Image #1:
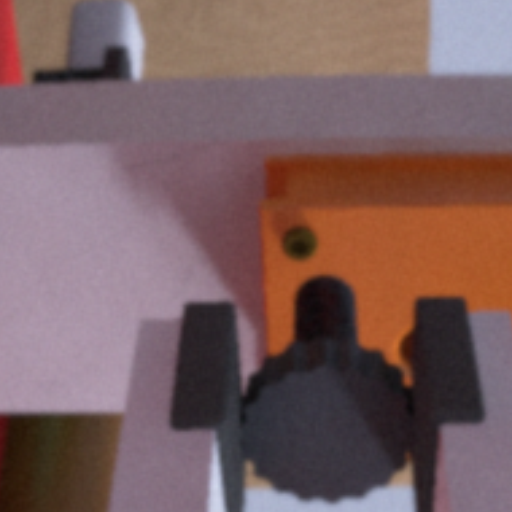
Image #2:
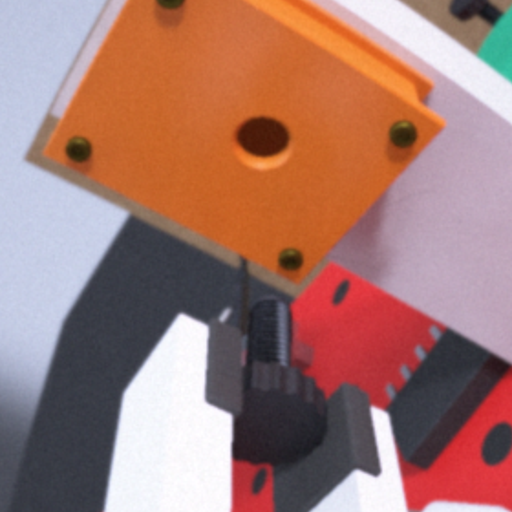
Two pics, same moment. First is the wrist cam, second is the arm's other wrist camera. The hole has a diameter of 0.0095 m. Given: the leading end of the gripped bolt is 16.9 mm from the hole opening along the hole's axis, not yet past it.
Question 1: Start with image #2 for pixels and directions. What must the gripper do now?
Tilt the gripped bolt's tail end 2 degrees farther from the camera, pivoting on its tip. Move the gripped bolt 3.4 mm left and 24.6 mm closer to the camera. Then guide it straight in.

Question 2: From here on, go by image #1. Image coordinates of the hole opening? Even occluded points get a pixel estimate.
(430, 352)

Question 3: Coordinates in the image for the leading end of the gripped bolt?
(324, 299)

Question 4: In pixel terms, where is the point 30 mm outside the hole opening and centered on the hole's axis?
(447, 483)

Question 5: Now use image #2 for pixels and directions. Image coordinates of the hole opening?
(262, 142)

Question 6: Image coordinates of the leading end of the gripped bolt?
(270, 311)

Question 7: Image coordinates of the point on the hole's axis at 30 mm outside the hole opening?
(253, 249)

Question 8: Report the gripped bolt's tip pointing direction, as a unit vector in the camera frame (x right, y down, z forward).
[0.04, -0.68, 0.73]

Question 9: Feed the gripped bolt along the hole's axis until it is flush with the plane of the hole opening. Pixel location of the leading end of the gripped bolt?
(274, 251)

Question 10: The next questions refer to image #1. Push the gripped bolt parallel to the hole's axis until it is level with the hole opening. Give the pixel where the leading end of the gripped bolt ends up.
(325, 236)
